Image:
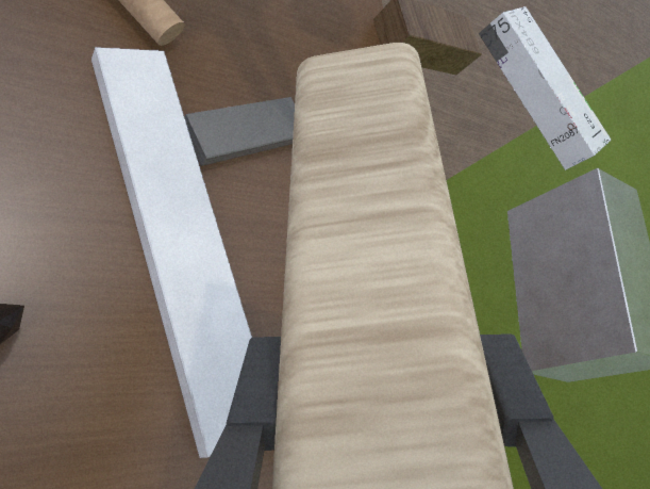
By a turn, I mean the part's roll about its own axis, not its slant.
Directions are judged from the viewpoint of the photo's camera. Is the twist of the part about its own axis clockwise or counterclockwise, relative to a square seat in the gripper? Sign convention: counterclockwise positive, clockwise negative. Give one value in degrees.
10
